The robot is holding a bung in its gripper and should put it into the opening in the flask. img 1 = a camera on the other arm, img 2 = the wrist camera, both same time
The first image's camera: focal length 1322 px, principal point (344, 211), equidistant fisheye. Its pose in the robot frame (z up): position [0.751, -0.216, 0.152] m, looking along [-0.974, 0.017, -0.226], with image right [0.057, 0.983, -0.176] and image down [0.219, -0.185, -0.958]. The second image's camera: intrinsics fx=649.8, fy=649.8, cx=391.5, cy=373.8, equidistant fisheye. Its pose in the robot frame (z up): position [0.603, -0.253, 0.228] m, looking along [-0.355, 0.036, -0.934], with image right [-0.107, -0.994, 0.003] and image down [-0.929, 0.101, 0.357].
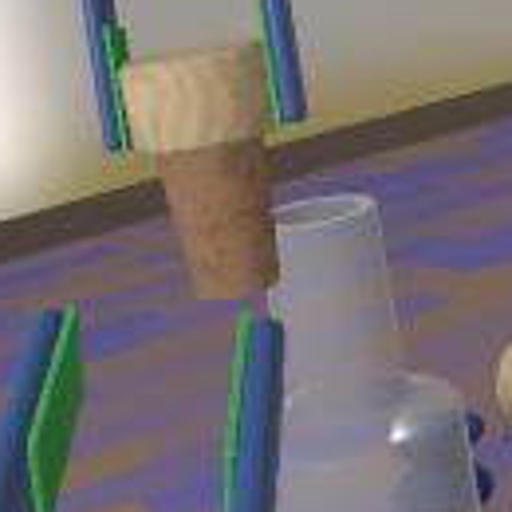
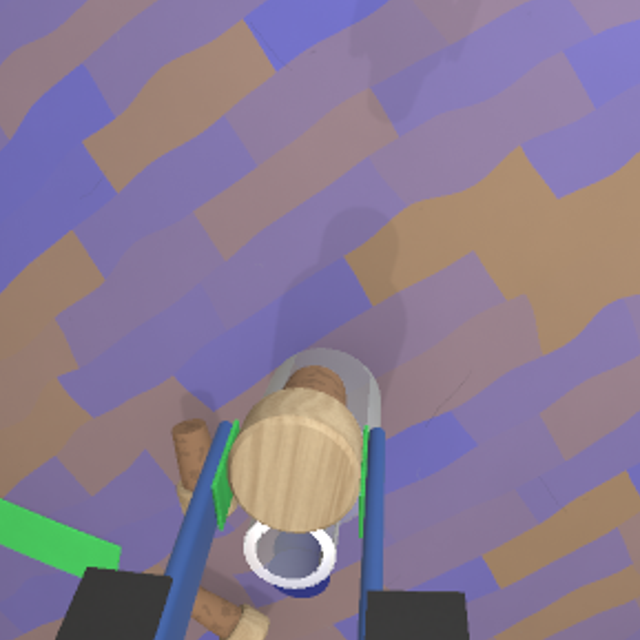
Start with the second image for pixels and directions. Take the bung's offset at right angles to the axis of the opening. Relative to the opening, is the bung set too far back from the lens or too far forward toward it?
Too far forward toward the lens, 44.5 mm.

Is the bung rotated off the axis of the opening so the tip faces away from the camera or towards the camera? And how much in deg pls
0.0°
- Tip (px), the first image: (238, 285)
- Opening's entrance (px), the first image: (313, 211)
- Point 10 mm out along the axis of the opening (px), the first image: (304, 160)
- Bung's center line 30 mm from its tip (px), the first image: (200, 100)
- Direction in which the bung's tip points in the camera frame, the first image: [0.18, 0.96, 0.23]
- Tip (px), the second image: (315, 394)
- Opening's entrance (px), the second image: (289, 553)
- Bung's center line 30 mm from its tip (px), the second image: (297, 458)
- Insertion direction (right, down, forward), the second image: [0.00, -0.36, 0.93]
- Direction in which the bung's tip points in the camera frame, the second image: [0.00, -0.36, 0.93]
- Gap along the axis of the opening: 0.2 mm
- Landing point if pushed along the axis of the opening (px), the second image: (315, 393)
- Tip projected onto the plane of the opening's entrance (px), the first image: (238, 286)

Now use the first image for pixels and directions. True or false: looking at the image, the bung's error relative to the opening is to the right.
False

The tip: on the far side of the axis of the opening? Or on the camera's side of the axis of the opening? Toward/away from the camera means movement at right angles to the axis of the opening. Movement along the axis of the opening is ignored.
Camera's side

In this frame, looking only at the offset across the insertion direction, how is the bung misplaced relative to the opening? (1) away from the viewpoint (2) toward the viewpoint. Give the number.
2
